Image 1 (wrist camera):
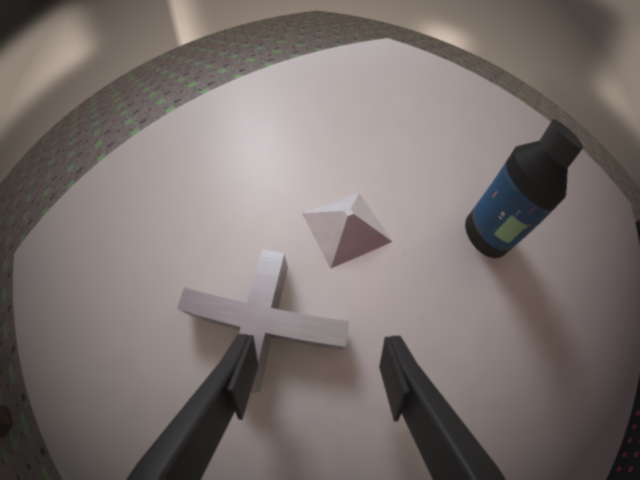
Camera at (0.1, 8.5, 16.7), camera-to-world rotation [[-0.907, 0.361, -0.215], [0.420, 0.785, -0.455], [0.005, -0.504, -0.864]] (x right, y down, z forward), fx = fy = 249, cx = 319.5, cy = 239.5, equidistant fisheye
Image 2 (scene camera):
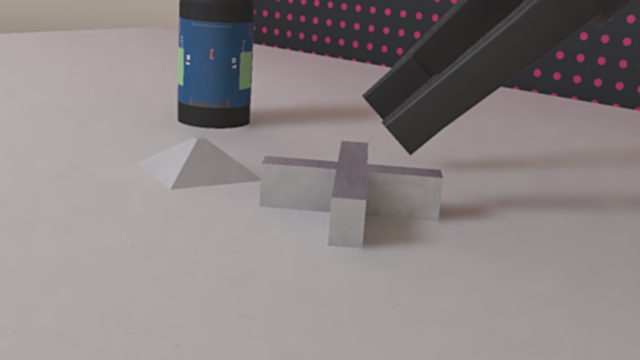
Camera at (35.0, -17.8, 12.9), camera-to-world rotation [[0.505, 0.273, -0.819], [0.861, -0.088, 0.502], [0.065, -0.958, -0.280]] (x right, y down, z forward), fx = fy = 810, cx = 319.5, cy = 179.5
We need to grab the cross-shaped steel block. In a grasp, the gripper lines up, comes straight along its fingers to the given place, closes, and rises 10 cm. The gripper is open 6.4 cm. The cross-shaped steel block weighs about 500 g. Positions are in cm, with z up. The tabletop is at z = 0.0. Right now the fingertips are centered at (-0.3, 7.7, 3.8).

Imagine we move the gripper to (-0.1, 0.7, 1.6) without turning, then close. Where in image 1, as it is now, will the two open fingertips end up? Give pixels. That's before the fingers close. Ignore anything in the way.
(228, 259) and (320, 261)

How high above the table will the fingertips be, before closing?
1.6 cm

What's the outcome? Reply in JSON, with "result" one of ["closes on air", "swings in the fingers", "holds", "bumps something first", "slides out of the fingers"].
{"result": "holds"}
